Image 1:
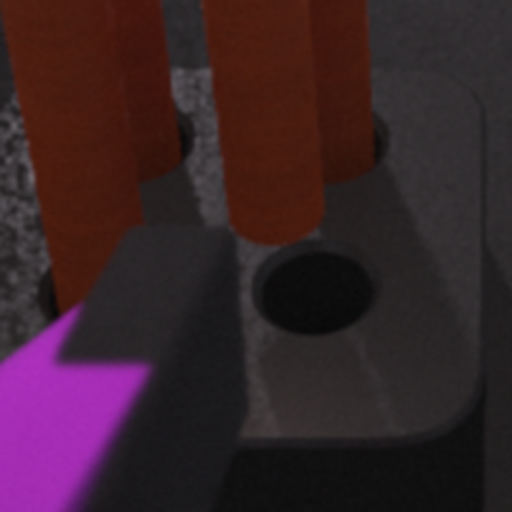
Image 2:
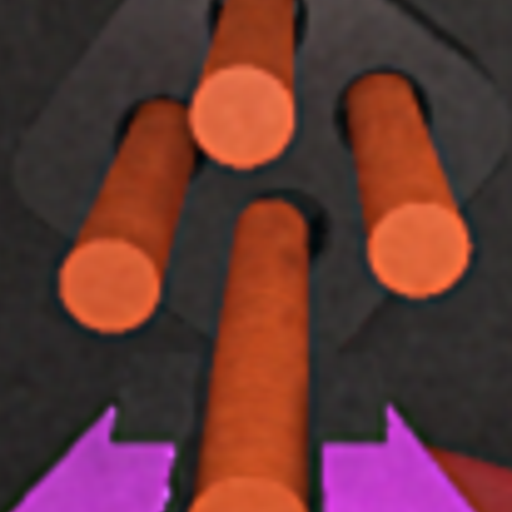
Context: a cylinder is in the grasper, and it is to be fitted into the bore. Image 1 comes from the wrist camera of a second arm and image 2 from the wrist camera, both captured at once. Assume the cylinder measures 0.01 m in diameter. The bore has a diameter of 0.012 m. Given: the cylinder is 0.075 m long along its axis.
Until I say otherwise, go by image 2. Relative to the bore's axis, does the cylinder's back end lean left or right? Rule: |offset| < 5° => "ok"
ok
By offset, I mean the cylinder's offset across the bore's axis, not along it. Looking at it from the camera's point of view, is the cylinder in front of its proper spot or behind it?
front
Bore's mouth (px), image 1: (316, 286)
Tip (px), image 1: (276, 211)
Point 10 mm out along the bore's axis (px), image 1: (312, 222)
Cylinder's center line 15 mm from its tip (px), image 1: (266, 107)
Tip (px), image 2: (270, 234)
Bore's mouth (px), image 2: (286, 234)
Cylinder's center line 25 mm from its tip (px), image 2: (265, 302)
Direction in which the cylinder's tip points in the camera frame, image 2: [0.01, -0.31, 0.95]
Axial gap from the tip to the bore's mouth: 10.1 mm
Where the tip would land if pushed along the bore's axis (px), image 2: (271, 211)
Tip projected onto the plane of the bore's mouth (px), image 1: (282, 276)
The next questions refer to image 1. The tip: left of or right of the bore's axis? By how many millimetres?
3.6 mm left
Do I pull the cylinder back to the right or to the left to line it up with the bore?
right
